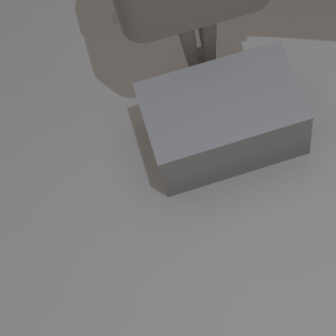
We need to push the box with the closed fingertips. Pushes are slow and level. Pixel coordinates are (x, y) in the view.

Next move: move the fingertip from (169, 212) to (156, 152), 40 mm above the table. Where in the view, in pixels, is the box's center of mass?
(223, 119)

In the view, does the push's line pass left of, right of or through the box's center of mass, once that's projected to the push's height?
Left of it

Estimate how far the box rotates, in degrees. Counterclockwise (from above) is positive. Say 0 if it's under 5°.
-14
